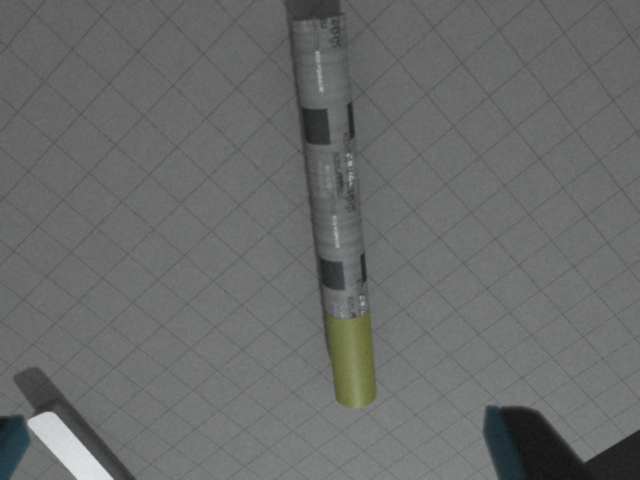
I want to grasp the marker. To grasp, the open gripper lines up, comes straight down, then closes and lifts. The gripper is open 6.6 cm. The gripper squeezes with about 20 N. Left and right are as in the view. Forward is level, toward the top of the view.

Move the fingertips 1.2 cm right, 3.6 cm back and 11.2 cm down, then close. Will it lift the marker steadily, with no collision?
No.

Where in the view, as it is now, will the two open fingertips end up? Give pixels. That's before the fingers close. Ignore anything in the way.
[225, 274] and [423, 270]

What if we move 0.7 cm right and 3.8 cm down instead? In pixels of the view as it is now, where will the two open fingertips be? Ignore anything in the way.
[143, 294] and [473, 287]

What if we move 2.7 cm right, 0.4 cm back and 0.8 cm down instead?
[223, 409] and [635, 401]

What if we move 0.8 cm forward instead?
[16, 380] and [490, 371]
